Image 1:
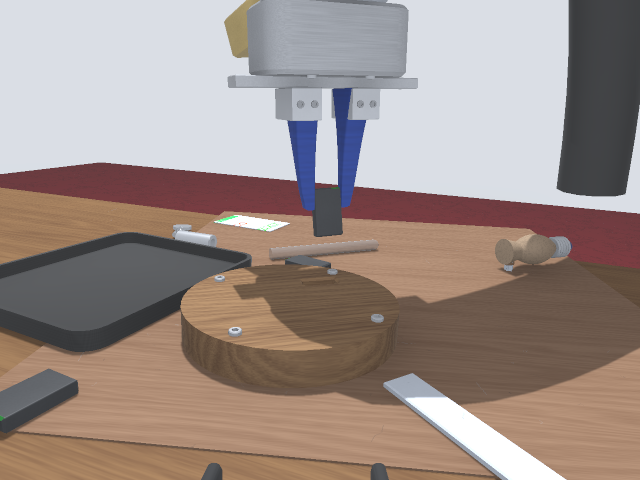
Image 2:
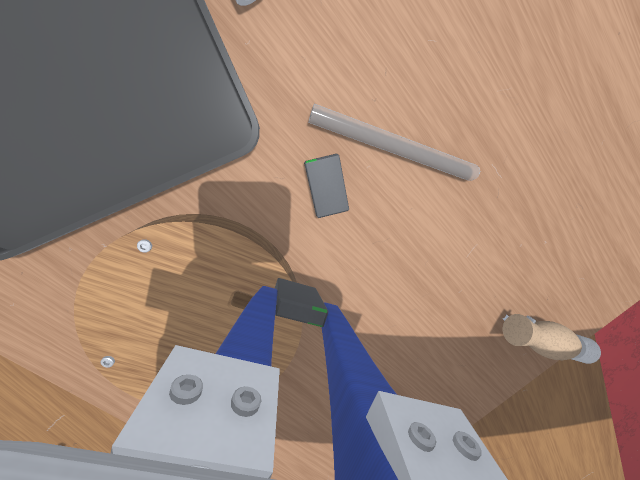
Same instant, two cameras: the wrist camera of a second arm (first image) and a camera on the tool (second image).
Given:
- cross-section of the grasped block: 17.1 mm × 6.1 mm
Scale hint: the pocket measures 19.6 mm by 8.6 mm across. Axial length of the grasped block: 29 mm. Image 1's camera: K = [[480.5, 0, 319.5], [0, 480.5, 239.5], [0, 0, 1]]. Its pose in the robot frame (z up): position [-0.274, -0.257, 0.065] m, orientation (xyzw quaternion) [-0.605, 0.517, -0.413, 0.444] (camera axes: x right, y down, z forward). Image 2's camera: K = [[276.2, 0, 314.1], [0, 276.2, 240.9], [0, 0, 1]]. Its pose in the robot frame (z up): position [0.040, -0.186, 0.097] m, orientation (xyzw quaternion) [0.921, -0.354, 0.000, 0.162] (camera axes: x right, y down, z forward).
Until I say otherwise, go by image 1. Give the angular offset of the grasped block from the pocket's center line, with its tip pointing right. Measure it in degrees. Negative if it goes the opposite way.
6
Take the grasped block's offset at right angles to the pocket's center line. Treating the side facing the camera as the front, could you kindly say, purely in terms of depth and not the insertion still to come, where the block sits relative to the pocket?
Behind it
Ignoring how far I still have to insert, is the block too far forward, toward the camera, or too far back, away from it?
It's too far back.
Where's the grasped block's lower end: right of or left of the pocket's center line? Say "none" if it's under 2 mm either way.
Right
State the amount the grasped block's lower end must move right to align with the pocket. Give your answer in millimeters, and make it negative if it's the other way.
-4
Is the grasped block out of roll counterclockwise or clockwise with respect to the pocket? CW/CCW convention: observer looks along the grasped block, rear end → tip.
Counterclockwise
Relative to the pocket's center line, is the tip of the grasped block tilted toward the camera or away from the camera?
Toward
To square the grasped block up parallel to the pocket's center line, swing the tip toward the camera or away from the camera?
Away
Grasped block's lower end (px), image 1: (328,235)
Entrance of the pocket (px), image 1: (320,281)
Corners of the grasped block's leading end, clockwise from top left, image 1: (315,236), (338,234), (341,234), (317,237)
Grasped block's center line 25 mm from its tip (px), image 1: (325,194)
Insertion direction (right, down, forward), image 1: [-0.04, 0.96, 0.27]
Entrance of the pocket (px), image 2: (251,305)
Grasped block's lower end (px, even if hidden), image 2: (295,289)
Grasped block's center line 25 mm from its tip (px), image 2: (300,309)
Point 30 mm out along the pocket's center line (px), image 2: (243,344)
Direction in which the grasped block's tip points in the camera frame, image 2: [-0.15, -0.10, 0.98]
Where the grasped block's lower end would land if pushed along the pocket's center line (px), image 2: (293,271)
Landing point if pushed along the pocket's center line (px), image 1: (327,265)
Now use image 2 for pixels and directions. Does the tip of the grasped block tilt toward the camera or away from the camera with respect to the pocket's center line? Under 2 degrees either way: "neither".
Away
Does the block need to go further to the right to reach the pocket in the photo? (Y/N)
N
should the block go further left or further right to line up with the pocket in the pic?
further left
